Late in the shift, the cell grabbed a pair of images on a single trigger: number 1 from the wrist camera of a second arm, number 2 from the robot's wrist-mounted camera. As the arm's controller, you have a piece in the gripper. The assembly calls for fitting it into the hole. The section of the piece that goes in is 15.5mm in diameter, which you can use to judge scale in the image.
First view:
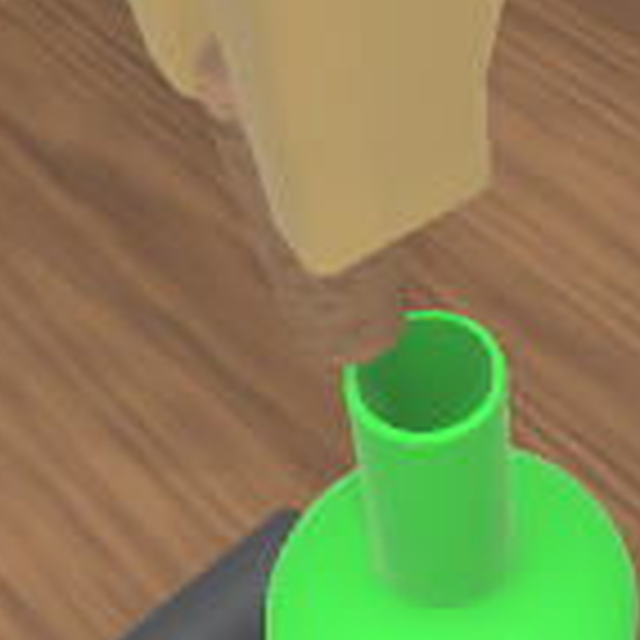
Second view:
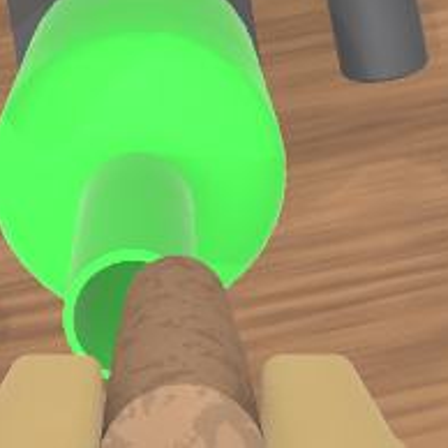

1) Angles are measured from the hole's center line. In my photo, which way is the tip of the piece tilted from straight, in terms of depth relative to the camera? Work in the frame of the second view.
Away from the camera

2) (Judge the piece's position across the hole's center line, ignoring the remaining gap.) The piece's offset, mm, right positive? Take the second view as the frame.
6 mm

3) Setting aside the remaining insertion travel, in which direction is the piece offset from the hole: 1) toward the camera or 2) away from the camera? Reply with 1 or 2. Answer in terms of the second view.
1

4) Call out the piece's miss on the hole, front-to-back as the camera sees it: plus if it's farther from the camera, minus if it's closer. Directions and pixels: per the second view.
-6 mm
